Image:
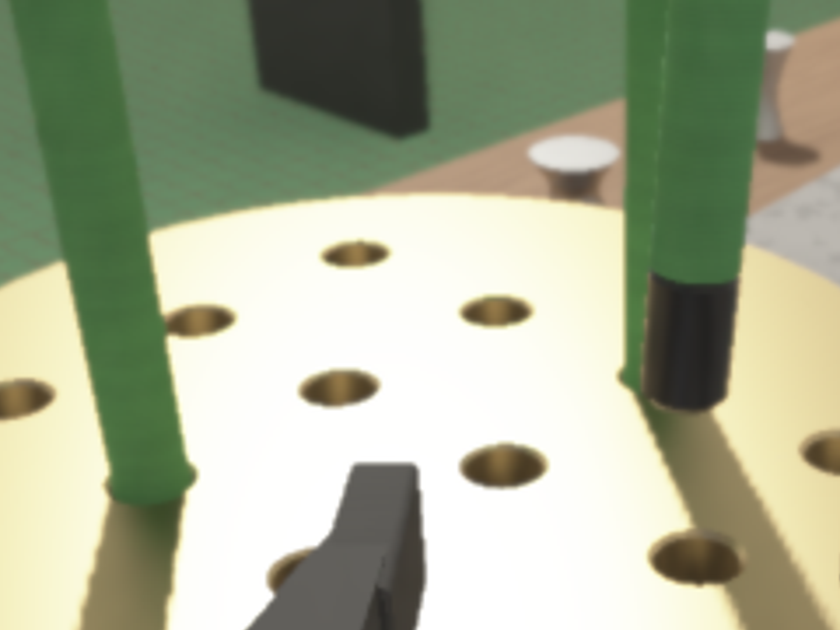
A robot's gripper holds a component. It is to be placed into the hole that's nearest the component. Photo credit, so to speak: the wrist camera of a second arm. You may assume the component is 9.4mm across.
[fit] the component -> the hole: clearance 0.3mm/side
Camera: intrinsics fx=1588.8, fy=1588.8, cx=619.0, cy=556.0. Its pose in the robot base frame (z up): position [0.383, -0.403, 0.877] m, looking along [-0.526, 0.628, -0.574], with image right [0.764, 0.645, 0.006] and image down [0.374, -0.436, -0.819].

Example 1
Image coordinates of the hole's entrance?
(696, 557)
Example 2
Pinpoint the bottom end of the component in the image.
(683, 398)
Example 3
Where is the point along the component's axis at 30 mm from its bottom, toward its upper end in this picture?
(709, 115)
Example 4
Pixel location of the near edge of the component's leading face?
(683, 414)
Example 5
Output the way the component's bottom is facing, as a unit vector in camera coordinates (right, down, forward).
[-0.06, 0.85, 0.53]
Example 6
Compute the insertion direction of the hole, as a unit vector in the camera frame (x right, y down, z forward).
[-0.01, 0.82, 0.57]
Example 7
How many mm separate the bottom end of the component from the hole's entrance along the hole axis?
19.3 mm
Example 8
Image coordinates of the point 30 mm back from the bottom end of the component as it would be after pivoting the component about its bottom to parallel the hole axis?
(692, 120)
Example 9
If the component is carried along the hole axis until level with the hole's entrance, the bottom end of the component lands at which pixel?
(678, 549)
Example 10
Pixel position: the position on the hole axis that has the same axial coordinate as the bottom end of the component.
(703, 406)
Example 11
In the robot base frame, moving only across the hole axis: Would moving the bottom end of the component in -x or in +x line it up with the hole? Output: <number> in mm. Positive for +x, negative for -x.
2.5
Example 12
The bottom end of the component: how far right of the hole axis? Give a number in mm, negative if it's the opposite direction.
-2.1
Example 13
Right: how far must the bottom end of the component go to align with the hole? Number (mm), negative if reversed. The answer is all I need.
2.1
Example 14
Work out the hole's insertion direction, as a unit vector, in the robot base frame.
[0.00, 0.00, -1.00]
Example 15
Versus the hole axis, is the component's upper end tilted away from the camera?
yes
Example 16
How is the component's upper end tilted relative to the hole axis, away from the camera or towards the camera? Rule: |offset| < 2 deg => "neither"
away
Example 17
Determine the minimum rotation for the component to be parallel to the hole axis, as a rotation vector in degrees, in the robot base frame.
[4, 0, 0]
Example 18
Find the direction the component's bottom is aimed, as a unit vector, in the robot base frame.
[-0.01, -0.07, -1.00]
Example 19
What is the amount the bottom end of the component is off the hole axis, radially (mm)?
2.5 mm
